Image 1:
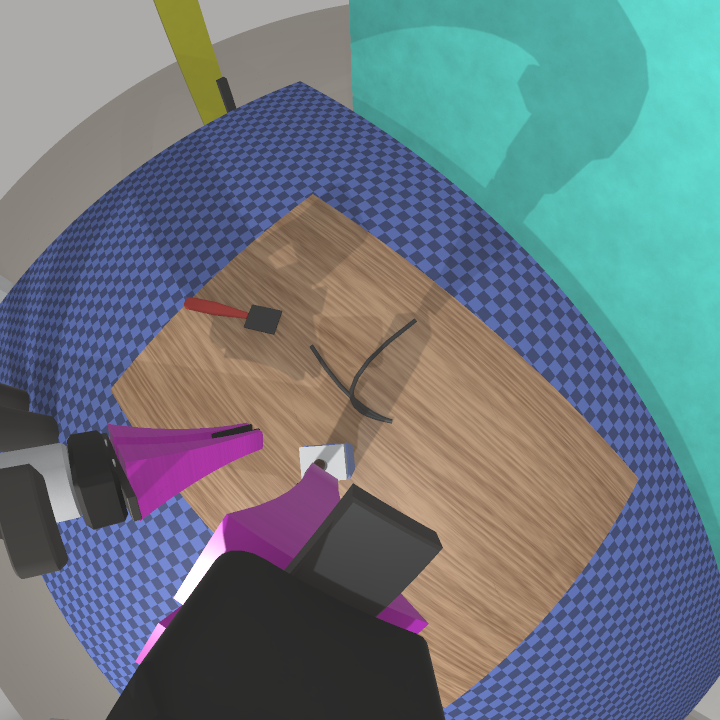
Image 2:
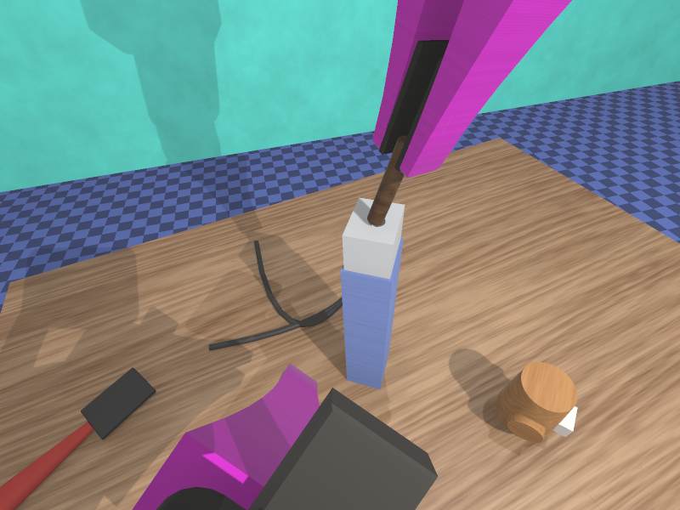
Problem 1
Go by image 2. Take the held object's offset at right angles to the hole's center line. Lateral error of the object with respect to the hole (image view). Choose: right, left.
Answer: Left

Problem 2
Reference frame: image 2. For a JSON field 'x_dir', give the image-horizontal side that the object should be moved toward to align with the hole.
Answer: right

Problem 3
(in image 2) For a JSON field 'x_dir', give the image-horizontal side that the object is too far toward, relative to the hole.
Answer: left

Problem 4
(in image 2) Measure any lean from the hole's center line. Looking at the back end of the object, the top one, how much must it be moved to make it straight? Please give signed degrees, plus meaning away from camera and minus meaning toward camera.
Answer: +4°

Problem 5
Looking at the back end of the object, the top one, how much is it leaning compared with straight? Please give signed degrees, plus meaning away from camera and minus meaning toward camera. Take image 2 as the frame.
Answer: -4°

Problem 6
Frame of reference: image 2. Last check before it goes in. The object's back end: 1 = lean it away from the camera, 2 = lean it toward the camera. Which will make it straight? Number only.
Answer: 1

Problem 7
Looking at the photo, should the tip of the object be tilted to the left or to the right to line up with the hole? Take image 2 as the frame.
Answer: To the right.
